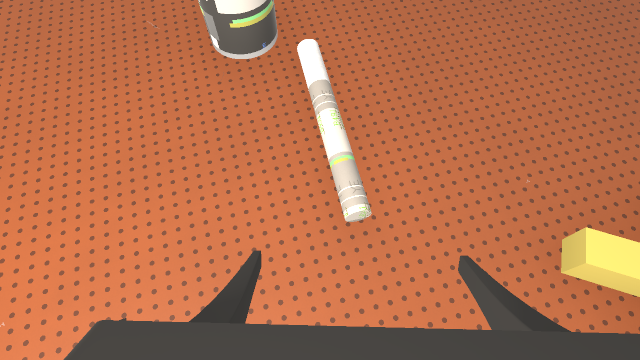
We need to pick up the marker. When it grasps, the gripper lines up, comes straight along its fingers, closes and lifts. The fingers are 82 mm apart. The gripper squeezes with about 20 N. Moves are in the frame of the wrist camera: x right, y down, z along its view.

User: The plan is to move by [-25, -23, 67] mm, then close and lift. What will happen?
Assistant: It's held firmly, and lifts cleanly.
